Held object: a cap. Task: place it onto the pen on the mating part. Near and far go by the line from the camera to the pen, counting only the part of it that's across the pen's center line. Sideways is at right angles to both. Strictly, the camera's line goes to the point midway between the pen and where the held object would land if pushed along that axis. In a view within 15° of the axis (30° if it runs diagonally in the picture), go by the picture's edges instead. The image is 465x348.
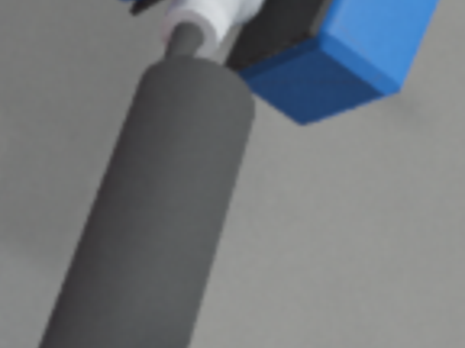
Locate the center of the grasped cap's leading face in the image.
(197, 98)
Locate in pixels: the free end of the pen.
(170, 67)
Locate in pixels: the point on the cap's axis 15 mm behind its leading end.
(154, 227)
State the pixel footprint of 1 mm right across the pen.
11.3
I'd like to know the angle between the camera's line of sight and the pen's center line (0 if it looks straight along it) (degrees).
38°
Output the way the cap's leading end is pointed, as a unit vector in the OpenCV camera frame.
[0.26, -0.63, 0.74]
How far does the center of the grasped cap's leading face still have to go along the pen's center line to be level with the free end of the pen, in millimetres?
3.7 mm
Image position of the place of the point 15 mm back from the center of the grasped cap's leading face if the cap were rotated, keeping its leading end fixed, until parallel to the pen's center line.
(141, 205)
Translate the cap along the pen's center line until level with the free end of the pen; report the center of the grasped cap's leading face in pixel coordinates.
(209, 75)
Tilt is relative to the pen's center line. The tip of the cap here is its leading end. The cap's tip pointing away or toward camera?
toward
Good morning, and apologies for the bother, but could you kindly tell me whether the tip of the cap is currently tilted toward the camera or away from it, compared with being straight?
Toward
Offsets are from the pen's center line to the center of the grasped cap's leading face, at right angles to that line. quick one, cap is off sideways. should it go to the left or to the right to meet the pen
to the left
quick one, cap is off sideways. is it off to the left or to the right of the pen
to the right
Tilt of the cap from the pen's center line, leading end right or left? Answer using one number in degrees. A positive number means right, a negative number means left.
-7
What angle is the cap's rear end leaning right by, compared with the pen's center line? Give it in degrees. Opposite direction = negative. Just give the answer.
7
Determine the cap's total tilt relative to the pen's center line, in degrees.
9°
